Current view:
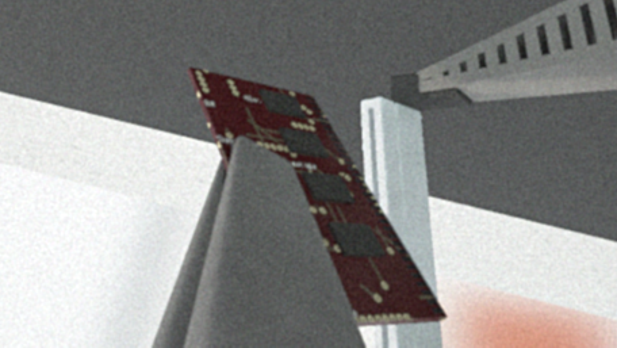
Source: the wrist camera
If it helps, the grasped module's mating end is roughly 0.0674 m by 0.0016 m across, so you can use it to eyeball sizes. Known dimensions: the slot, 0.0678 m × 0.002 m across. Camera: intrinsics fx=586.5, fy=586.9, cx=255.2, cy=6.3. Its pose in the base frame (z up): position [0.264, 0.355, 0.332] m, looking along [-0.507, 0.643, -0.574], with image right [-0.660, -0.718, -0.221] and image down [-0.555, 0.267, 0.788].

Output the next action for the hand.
Tilt the grasped module's rear end 2° toward the top of the picture and 8° toward the viewer, pivoting on its leading end. Twist it 35° clockwise, as seen from its rear end. Shift the grasped module 9.8 mm toward the bottom of the picture and 5.3 mm away from the viewer. Then guide it straight in.
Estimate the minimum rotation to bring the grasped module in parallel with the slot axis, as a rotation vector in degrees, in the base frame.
[2, 1, -8]
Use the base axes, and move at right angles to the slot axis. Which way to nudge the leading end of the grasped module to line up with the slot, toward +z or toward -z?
+z
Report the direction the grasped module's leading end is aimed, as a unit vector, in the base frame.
[-0.95, -0.14, -0.29]
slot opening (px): (378, 231)
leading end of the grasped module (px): (367, 189)
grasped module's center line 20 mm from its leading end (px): (308, 182)
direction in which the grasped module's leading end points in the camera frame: [0.79, 0.26, 0.56]
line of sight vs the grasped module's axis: 42°
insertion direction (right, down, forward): [0.70, 0.31, 0.65]
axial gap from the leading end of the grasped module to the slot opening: 14.2 mm
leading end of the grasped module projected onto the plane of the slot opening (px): (398, 195)
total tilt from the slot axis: 8°
